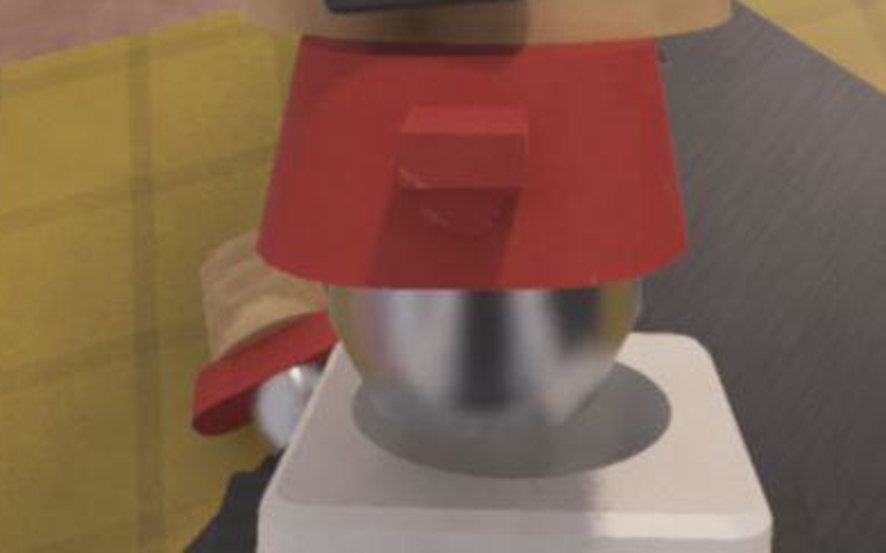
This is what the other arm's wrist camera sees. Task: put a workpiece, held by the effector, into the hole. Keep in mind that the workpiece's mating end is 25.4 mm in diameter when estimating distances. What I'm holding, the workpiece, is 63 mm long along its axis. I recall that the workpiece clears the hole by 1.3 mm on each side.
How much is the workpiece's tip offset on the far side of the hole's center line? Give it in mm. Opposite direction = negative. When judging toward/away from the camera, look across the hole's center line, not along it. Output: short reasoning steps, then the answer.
Leading end at [485, 381], hole at [512, 401]
Gap along the axis ≈ 4.3 mm
Pushed straight in, it lands at [483, 435]
Its miss has a component of 35.0 px nearer to the camera
Scale that way ≈ 5.13 px/mm
Offset = 35.0 / 5.13 = 6.8 mm
Answer: -6.8
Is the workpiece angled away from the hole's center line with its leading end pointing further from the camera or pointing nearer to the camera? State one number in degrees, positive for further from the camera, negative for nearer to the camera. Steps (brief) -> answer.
If it were straight, the workpiece would be seen about 68° from end-on
It's seen about 66° from end-on
Its tail end leans 68 - 66 = 2° nearer to the camera, so its leading end points further from the camera
Answer: 2
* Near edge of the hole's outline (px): [511, 478]
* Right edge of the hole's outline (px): [670, 404]
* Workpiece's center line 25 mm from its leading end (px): [488, 76]
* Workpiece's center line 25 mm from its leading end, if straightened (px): [498, 75]
